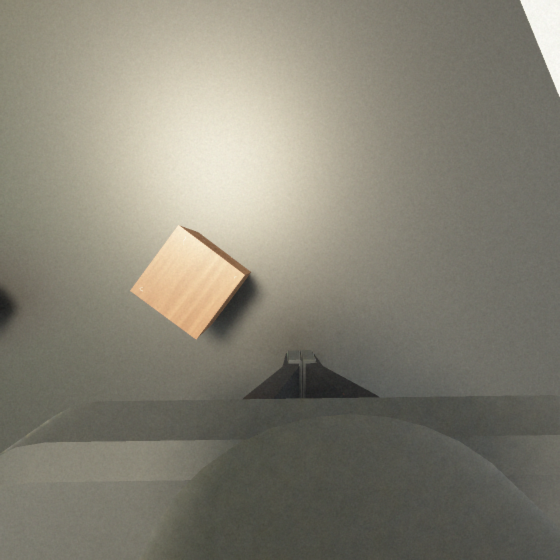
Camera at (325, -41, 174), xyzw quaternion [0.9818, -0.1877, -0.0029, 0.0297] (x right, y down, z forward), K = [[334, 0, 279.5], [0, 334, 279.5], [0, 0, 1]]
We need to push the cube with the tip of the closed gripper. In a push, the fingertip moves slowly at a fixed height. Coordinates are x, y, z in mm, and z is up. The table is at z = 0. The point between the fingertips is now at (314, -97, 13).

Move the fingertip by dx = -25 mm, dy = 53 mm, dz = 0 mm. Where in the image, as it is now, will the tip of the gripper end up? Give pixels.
(212, 293)

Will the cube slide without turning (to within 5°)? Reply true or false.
true

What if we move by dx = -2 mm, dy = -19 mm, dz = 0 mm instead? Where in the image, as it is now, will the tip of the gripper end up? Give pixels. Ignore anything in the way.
(311, 411)
